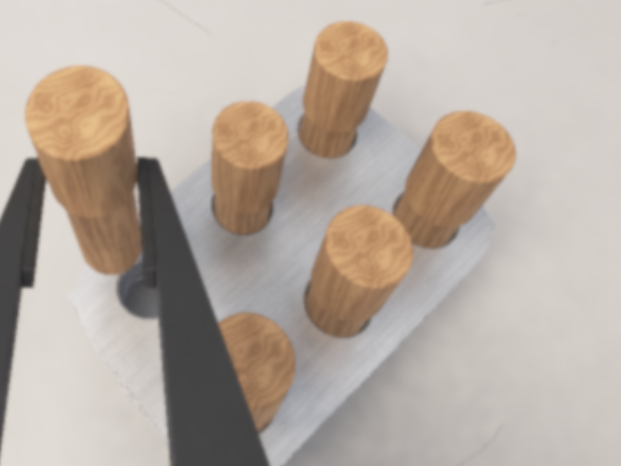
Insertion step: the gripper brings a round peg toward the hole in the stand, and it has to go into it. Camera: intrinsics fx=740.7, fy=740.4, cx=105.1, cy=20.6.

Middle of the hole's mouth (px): (148, 286)
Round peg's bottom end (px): (111, 244)
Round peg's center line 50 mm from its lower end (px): (94, 177)
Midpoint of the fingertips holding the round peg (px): (92, 164)
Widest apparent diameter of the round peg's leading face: 62 px
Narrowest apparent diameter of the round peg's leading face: 60 px
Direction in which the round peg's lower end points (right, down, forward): [0.09, 0.56, 0.82]
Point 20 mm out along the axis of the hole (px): (144, 266)
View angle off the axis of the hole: 16.3°
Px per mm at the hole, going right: 3.2
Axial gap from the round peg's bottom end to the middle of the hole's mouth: 27.0 mm
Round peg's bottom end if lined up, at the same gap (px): (142, 258)
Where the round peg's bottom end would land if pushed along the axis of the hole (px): (119, 272)

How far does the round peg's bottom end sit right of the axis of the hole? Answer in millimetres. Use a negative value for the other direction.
-7.7

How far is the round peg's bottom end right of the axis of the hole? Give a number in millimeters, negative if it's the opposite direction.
-7.7

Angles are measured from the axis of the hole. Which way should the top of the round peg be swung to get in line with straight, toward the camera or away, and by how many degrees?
Away from the camera, 1.8°

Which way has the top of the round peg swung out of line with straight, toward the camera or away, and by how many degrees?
Toward the camera, 1.8°

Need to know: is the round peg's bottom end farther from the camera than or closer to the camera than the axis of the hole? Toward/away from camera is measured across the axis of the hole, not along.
Farther

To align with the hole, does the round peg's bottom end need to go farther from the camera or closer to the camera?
Closer
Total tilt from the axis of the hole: 1.9°
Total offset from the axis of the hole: 10.1 mm
